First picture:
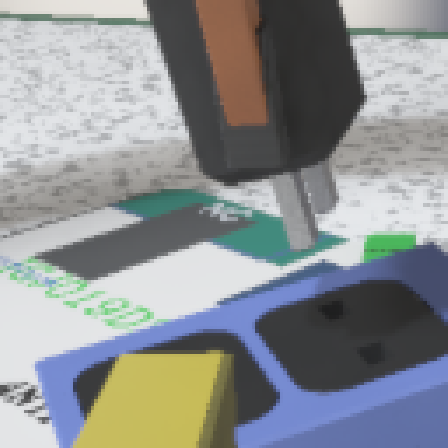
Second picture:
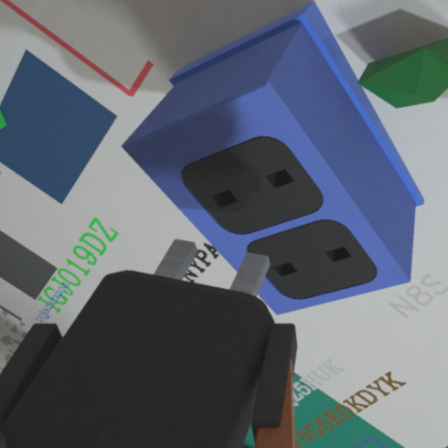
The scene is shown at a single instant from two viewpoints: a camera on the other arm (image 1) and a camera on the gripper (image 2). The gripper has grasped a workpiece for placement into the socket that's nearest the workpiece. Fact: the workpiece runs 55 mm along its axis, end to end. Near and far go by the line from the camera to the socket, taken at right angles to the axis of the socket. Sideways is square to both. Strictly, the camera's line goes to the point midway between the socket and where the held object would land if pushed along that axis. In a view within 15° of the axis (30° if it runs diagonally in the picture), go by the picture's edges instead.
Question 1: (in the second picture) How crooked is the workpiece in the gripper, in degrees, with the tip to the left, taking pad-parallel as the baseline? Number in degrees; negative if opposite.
-12
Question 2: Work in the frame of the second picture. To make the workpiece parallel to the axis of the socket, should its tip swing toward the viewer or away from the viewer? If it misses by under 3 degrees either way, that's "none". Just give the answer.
Away
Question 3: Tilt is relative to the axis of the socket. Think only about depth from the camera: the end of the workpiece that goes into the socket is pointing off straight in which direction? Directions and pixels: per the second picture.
Toward the camera
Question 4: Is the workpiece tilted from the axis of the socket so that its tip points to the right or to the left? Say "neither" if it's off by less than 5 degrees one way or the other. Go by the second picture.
neither
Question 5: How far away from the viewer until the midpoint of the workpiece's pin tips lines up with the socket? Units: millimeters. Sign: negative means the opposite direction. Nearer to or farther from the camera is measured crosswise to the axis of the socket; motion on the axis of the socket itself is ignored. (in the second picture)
-4.1
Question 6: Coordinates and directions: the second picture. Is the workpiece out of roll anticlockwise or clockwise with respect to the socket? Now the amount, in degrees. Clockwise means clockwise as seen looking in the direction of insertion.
28 degrees clockwise
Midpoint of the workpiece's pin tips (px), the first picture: (318, 226)
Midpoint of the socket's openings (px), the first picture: (354, 330)
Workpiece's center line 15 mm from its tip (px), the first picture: (295, 150)
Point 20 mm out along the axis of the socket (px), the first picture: (337, 236)
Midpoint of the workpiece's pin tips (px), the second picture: (222, 250)
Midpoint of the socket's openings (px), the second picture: (251, 189)
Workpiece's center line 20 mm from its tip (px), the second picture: (188, 317)
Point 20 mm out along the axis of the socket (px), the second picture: (228, 237)
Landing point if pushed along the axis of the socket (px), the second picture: (247, 197)
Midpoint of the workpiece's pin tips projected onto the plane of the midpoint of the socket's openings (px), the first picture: (337, 327)
